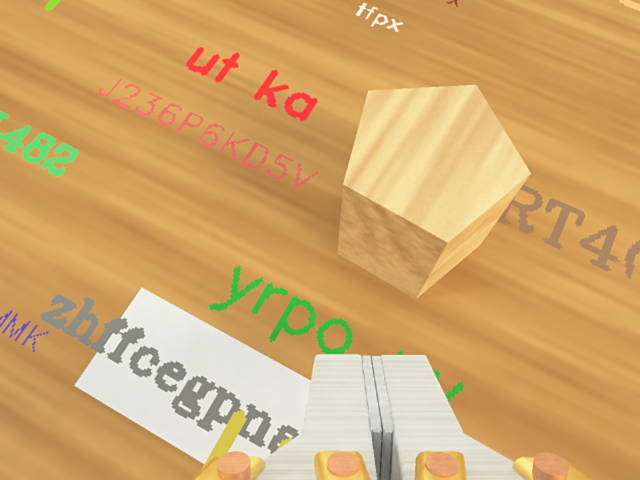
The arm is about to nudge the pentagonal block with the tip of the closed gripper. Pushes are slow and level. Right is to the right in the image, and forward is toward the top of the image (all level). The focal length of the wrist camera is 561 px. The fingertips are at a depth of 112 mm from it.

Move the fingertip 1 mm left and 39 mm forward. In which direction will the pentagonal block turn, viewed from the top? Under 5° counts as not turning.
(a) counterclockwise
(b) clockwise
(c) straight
b
